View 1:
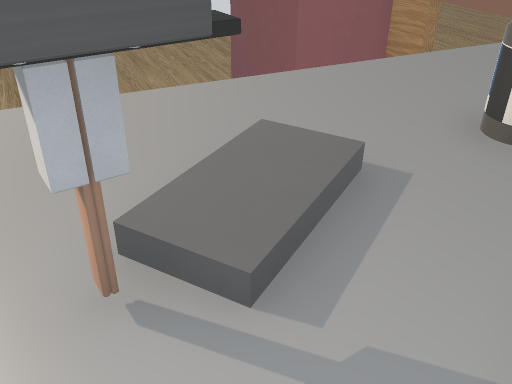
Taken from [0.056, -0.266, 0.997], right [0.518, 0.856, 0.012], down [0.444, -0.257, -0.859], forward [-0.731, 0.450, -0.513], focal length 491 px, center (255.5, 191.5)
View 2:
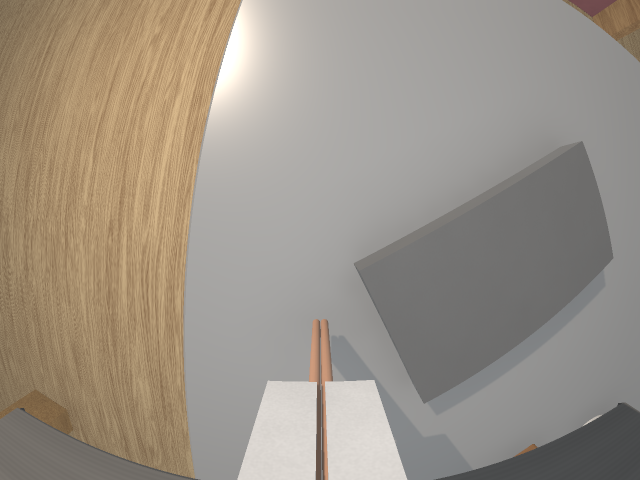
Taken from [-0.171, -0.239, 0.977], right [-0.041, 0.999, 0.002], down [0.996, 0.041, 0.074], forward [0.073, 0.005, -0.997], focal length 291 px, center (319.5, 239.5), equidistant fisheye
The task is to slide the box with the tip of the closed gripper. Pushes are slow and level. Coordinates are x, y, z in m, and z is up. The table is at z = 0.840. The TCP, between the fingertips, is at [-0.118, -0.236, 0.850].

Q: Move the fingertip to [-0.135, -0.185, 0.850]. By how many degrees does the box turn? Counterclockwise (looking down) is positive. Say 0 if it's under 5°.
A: 0
